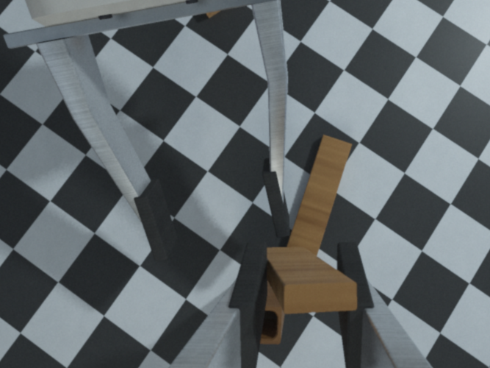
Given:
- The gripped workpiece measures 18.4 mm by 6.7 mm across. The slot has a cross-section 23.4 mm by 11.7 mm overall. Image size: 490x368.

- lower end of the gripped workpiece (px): (281, 255)
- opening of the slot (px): (250, 324)
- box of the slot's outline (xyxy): [222, 309, 277, 339]
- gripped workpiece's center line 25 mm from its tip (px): (291, 266)
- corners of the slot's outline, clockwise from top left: (223, 309), (277, 311), (276, 339), (222, 338)
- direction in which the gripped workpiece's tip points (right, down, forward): [-0.21, 0.14, 0.97]
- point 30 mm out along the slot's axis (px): (239, 349)
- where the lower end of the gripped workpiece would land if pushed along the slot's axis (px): (283, 250)
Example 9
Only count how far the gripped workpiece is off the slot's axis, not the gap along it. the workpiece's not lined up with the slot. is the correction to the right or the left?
to the left
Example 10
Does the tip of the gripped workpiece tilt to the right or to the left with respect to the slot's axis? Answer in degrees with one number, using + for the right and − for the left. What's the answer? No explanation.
-11
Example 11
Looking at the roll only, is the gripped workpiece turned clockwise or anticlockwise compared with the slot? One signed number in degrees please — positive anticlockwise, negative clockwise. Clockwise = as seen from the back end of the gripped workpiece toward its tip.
2
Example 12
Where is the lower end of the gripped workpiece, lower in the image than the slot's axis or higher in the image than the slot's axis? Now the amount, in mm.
31.0 mm higher
